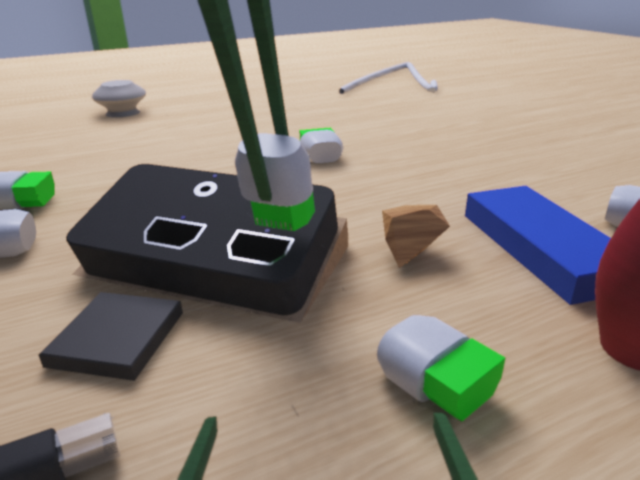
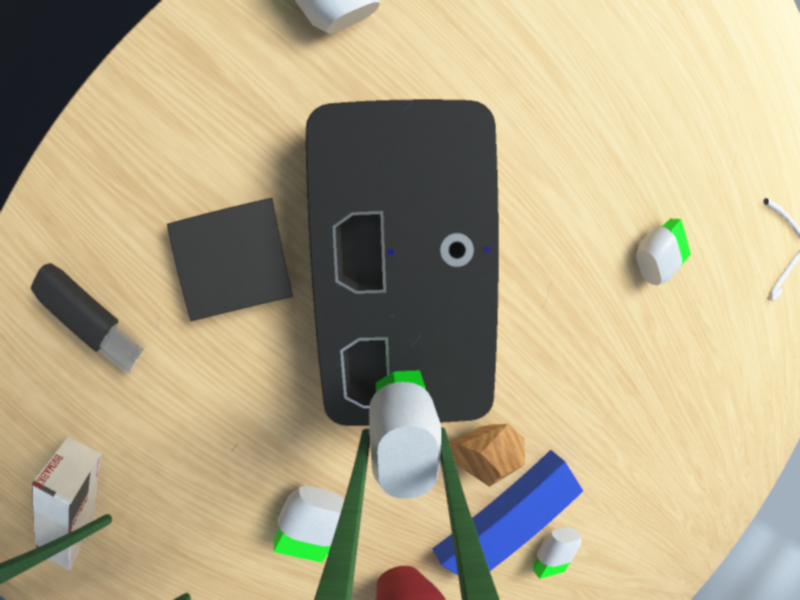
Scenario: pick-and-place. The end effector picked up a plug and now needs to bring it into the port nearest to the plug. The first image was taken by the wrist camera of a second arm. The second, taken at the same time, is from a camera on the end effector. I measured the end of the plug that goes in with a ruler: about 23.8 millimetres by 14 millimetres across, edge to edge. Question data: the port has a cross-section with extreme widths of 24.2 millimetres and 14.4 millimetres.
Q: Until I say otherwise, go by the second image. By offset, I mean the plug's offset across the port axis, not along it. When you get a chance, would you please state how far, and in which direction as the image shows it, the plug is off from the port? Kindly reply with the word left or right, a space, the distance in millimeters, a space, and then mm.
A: right 11.2 mm

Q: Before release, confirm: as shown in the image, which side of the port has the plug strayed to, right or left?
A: Right

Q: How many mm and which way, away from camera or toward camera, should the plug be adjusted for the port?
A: 6.7 mm toward the camera.

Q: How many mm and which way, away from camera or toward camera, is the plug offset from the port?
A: 6.7 mm away from the camera.

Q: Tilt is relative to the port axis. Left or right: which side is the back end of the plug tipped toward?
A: Right

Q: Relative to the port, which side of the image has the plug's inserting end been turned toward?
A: Left
